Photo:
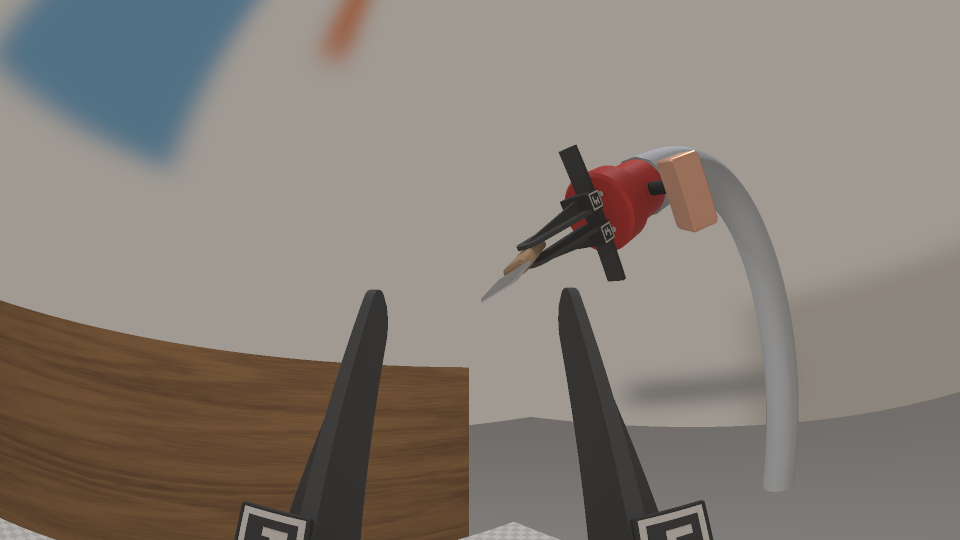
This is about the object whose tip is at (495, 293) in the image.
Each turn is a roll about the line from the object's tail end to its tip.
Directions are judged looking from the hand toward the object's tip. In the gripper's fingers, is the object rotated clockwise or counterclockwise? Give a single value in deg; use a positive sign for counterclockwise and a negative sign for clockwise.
-13.7

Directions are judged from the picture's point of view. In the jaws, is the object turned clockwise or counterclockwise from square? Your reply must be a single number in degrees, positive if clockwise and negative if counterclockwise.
-13.7
